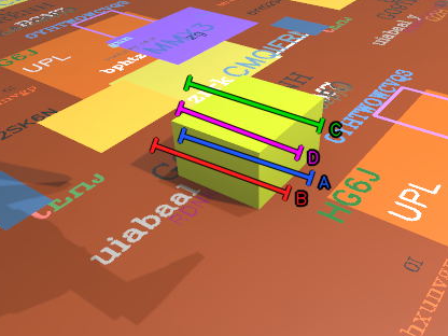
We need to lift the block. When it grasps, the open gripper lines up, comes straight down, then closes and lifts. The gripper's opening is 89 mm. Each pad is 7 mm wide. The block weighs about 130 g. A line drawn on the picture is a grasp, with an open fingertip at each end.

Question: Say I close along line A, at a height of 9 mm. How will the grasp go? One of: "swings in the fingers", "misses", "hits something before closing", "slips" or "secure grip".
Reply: secure grip
